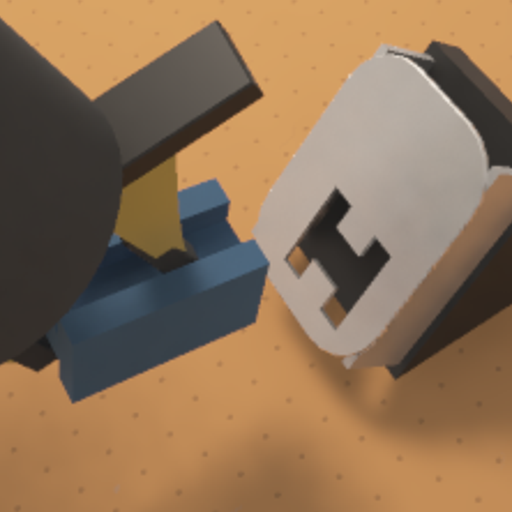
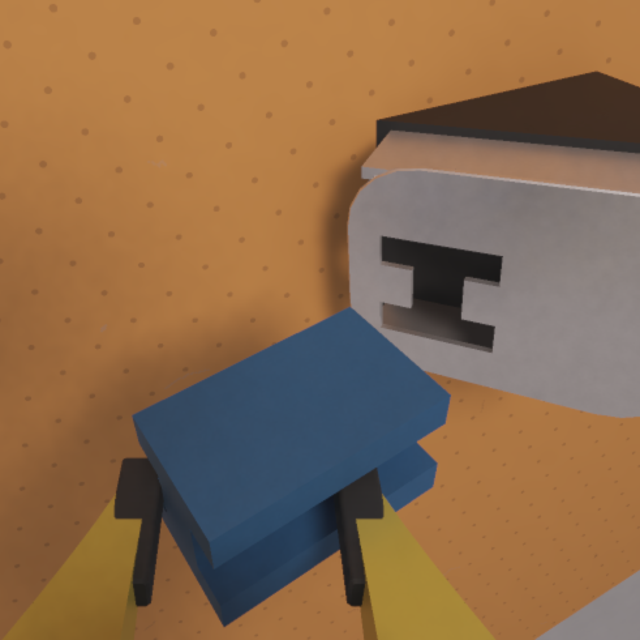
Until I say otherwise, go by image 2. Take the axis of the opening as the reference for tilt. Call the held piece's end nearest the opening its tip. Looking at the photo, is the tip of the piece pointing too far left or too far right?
It's pointing too far right.
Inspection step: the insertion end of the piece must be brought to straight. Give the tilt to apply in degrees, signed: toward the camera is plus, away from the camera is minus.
-10°
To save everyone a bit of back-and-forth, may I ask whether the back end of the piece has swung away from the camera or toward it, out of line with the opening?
Away
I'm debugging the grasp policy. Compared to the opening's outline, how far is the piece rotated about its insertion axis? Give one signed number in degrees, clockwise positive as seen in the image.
6°
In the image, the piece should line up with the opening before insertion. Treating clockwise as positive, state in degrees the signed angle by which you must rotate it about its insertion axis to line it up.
-6°
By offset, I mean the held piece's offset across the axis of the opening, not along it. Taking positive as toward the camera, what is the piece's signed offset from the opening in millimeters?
+1.2 mm
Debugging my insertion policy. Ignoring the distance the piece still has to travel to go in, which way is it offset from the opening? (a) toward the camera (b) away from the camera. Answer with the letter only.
a
